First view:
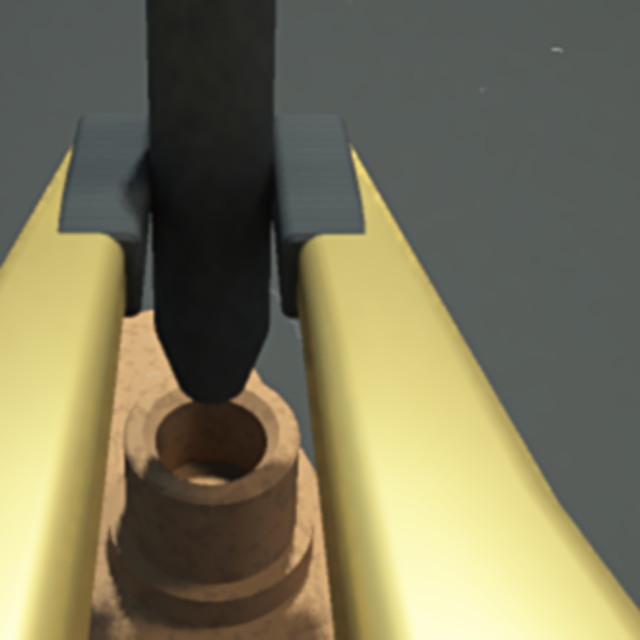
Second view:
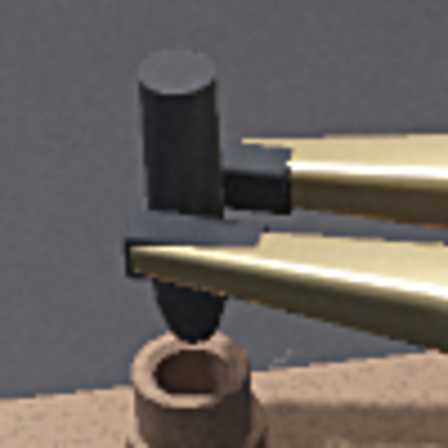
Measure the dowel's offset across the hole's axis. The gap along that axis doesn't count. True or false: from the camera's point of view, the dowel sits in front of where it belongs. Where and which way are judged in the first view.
True
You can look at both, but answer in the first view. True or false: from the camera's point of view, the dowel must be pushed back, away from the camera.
True
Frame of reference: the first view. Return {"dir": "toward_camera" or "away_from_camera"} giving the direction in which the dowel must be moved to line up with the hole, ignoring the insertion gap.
{"dir": "away_from_camera"}
